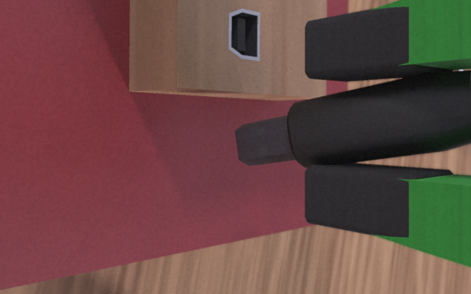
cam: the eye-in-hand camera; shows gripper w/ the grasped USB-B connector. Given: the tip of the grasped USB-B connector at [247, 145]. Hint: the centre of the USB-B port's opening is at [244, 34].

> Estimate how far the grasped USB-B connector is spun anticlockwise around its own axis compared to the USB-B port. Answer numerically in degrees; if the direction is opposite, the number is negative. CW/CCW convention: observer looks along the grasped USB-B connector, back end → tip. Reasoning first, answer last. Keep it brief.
Across its tip, its midline runs from [244, 124] to [250, 165]
Matched to the USB-B port, that would run from [244, 124] to [249, 165]
So it's rolled about 1° anticlockwise
Answer: 1
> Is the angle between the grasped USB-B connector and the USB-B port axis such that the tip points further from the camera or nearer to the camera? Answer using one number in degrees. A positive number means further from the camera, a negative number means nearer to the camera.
-8
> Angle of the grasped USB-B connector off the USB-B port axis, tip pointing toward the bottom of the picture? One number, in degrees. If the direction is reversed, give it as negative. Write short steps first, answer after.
Tip at [247, 145]
30 mm back along its center line: [411, 116]
If it were straight, that would be at [404, 152]
The difference has a component of 33.2 px toward the top of the picture
At about 6.68 px/mm, that's 33.2 / 6.68 = 5.0 mm
Its back end leans asin(5.0 / 30) = 10° that way, so its tip points toward the bottom of the picture
Answer: 10
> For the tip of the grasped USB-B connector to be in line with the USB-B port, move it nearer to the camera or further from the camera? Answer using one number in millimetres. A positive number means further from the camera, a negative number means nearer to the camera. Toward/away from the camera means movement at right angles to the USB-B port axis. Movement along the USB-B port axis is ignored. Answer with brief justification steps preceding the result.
Tip at [247, 145], USB-B port at [244, 34]
Gap along the axis ≈ 1.3 mm
Pushed straight in, it lands at [242, 144]
Its miss has a component of 8.8 px nearer to the camera
Scale that way ≈ 3.43 px/mm
Offset = 8.8 / 3.43 = 2.6 mm
Answer: 2.6
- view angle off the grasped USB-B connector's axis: 57°
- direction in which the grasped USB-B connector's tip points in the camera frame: [-0.72, 0.18, 0.67]
